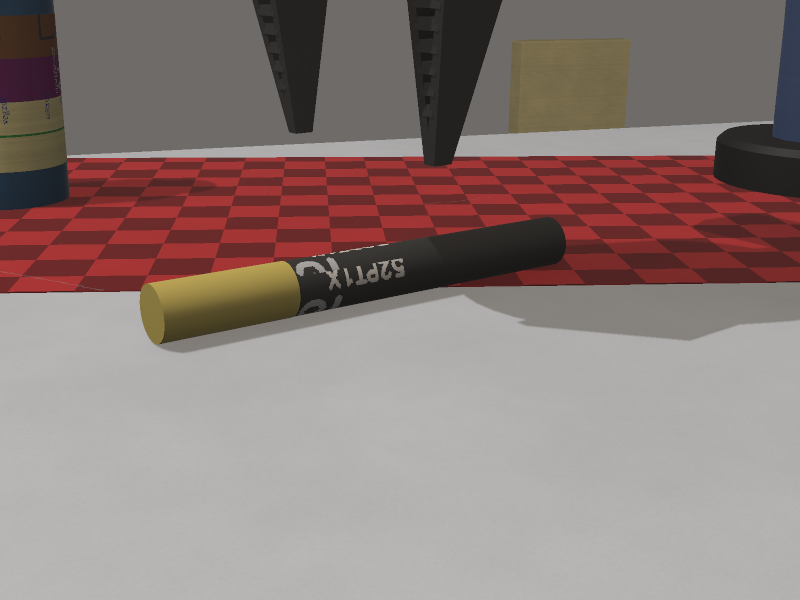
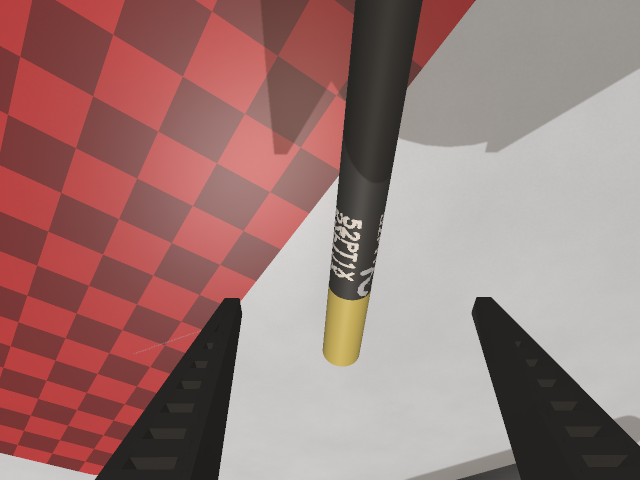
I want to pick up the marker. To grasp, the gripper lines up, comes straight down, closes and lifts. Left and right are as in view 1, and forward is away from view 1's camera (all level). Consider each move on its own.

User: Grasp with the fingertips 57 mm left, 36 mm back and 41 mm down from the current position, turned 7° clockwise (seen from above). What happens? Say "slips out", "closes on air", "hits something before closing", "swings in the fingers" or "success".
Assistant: success

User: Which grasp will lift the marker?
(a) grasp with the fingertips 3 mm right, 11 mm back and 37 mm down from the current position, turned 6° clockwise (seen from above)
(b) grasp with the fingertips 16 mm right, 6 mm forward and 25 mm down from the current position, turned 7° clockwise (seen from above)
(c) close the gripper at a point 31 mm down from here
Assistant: (a)

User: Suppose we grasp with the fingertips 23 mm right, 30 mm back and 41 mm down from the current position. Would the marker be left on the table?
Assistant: Yes.
